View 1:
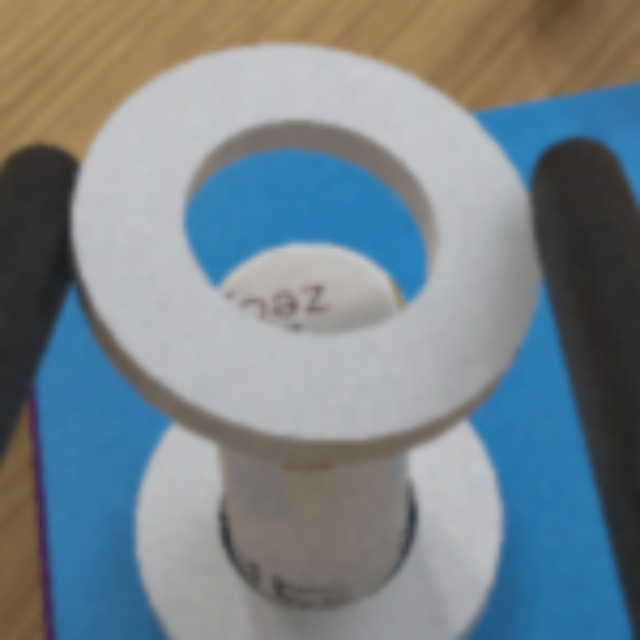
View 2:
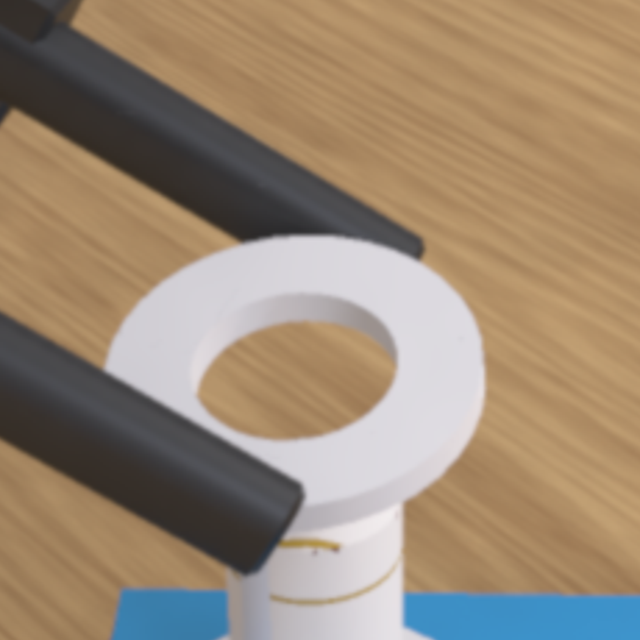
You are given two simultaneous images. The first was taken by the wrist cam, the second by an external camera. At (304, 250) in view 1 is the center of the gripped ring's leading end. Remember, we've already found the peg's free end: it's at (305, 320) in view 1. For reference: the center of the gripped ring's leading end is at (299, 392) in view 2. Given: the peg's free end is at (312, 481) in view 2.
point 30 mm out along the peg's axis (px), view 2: (307, 281)
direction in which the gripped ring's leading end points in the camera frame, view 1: [-0.18, 0.71, 0.68]
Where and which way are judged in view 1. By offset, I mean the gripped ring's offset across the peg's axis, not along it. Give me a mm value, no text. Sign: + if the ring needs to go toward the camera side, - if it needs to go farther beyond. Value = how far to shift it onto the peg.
-1.3
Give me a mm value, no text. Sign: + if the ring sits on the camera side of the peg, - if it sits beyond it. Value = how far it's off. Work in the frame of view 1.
1.3
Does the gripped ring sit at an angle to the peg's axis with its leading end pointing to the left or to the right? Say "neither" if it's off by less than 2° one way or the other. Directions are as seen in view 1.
left
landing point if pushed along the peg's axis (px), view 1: (309, 330)
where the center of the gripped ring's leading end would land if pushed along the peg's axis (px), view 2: (301, 482)
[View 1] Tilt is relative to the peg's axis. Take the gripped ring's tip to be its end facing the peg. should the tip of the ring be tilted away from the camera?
no
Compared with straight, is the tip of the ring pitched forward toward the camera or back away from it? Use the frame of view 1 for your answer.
The tip is pitched back away from the camera.
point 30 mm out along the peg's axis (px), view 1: (292, 132)
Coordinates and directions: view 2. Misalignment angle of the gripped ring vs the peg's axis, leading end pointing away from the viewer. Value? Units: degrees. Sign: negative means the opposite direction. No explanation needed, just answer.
+10.6
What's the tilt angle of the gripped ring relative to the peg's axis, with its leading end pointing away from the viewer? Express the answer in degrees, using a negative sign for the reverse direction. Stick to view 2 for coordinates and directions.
+10.6
